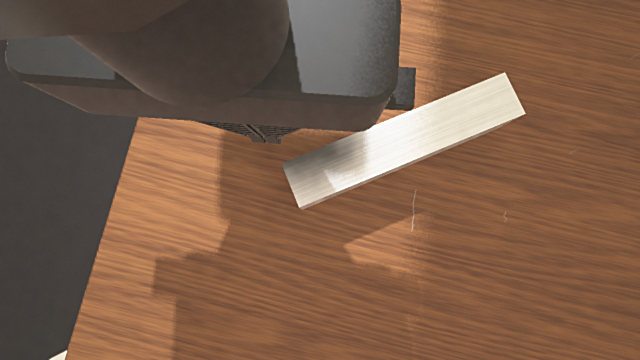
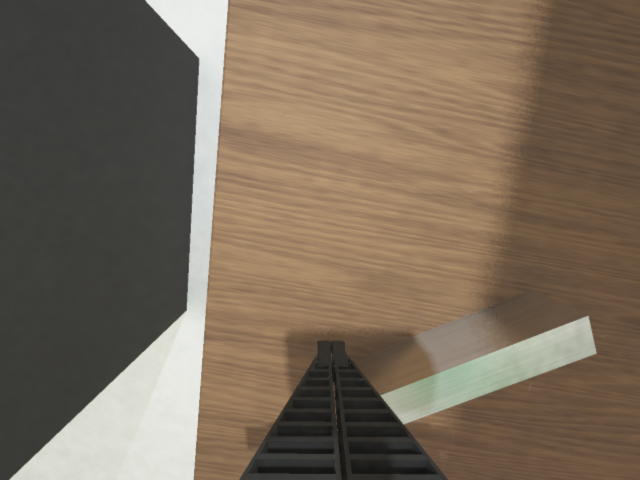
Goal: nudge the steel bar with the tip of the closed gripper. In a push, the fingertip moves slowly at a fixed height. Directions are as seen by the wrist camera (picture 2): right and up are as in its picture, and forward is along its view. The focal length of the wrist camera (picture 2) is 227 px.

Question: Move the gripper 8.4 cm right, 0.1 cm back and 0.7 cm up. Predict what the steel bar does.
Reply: It slides along with almost no turn.
